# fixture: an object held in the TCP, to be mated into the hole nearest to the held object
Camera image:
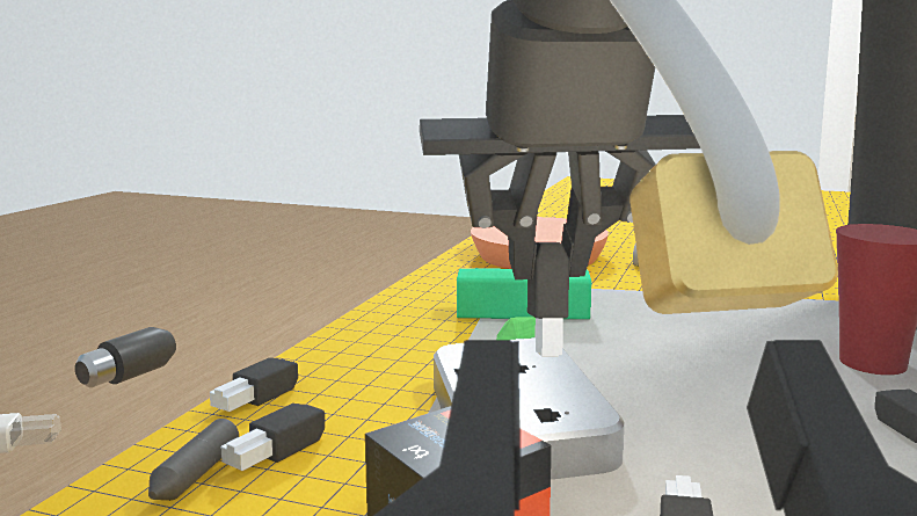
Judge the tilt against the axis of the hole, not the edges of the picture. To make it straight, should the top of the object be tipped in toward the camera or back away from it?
It should be tipped 11 degrees in toward the camera.
